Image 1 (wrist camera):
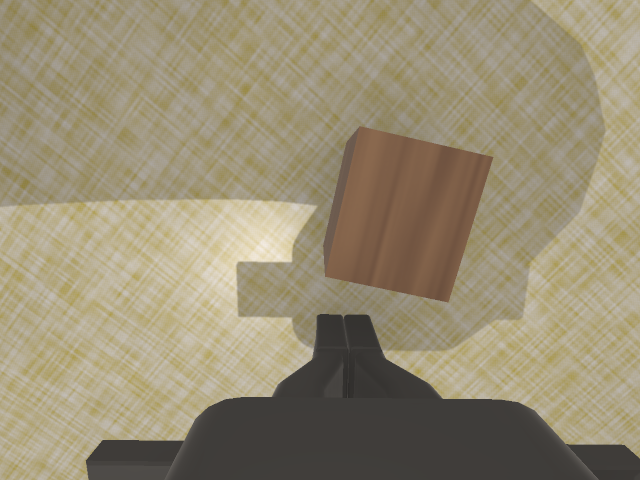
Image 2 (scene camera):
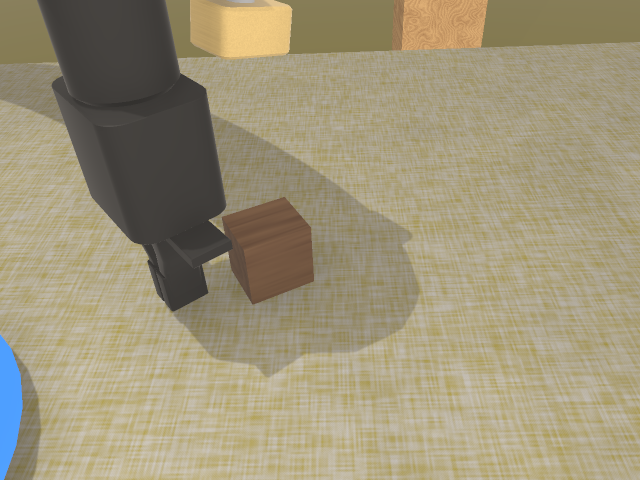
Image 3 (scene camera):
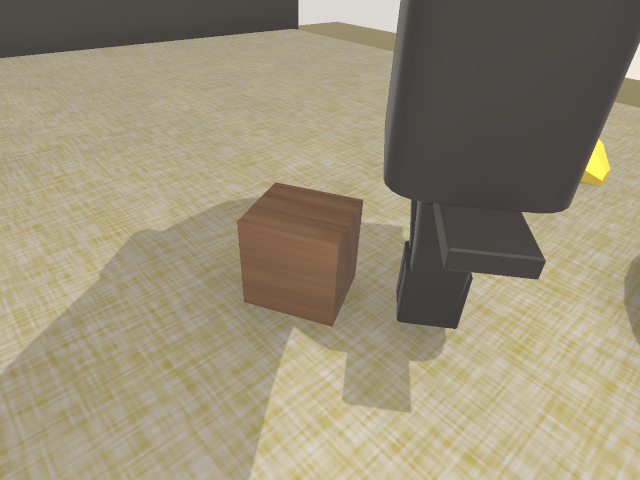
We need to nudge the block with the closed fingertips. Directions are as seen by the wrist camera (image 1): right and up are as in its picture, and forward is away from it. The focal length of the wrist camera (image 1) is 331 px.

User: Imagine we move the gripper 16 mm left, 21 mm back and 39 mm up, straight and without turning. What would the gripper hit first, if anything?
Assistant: The block

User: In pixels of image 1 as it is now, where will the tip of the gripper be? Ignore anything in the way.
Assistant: (298, 243)
